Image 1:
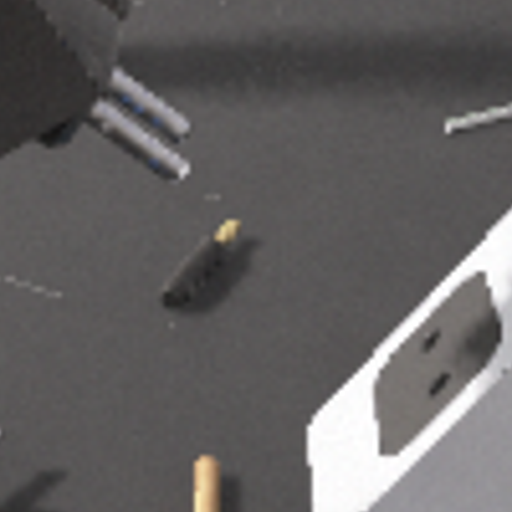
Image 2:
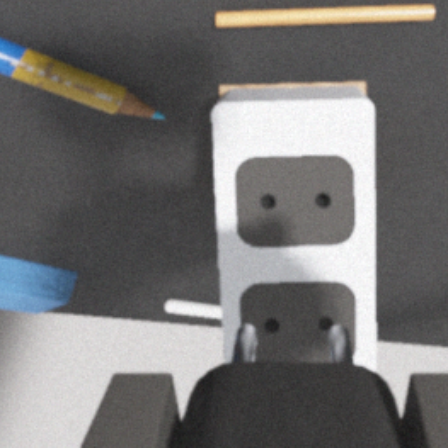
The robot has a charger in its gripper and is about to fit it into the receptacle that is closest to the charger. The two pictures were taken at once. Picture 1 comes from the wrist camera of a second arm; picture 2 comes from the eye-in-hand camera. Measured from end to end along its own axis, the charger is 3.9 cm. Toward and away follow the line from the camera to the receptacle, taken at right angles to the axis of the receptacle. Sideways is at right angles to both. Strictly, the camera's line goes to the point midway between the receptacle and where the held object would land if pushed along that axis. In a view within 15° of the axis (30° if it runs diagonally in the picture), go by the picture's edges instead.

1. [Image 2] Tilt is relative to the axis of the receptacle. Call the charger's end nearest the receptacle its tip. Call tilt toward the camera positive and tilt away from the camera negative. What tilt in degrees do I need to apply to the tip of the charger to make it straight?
+4.2°
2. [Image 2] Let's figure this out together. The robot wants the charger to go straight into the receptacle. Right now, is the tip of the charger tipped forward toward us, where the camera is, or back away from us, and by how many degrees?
Back away from us, 4.2 degrees.
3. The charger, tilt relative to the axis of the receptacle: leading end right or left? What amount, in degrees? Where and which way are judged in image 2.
0.6 degrees right
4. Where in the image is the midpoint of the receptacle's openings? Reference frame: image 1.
[433, 362]
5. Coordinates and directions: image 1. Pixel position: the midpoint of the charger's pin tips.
[183, 155]
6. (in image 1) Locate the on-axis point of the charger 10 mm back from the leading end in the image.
[129, 115]
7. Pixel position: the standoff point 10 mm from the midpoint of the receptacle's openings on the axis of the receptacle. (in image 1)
[393, 327]
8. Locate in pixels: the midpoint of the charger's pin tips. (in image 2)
[292, 333]
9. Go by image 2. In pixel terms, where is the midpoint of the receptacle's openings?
[295, 201]
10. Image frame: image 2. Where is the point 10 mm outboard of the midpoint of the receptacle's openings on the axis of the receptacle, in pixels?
[295, 217]
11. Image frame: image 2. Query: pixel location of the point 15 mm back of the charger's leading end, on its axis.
[292, 399]
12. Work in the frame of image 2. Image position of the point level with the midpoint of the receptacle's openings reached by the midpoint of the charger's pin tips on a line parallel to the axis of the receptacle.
[292, 200]
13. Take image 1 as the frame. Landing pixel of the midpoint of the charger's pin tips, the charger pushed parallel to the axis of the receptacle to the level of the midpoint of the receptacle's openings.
[432, 365]
